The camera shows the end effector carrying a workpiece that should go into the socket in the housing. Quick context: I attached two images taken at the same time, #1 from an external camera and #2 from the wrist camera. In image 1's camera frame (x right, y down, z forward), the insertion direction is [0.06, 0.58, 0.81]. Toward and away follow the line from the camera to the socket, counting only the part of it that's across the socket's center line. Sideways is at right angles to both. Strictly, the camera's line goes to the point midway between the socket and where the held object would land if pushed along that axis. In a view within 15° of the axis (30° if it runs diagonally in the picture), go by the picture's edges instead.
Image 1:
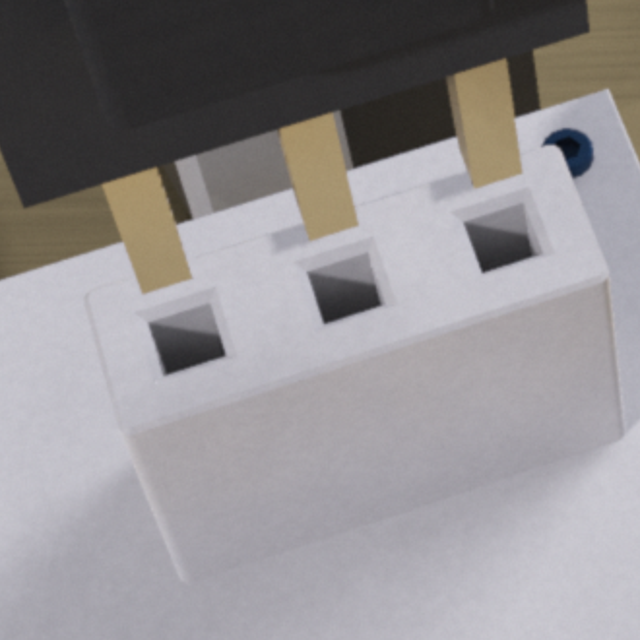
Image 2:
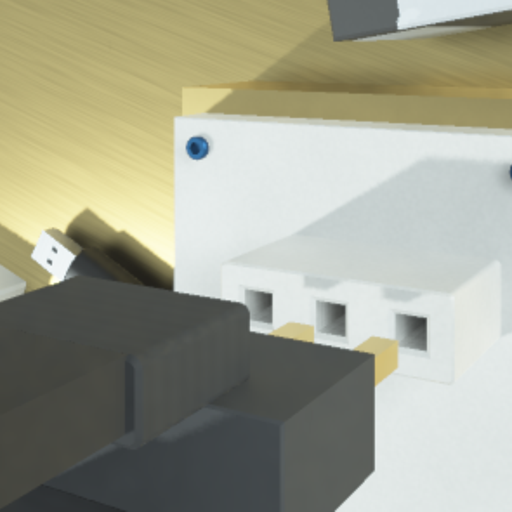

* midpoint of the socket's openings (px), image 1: [344, 283]
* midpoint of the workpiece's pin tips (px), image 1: [327, 213]
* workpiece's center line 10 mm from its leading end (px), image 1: [307, 134]
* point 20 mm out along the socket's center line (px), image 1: [306, 131]
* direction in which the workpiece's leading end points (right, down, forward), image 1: [0.06, 0.58, 0.81]
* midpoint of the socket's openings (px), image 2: [329, 319]
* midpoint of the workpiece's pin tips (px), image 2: [301, 336]
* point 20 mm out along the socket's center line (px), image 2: [268, 356]
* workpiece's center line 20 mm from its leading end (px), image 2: [232, 378]
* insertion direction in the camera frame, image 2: [0.55, 0.00, 0.84]
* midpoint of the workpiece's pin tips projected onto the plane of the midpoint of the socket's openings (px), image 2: [329, 319]
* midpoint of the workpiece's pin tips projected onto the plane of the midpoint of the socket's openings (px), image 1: [345, 283]
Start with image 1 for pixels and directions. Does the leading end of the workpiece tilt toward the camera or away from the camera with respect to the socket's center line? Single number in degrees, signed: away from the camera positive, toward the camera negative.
0
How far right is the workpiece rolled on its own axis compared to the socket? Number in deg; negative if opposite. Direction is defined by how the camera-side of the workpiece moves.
0
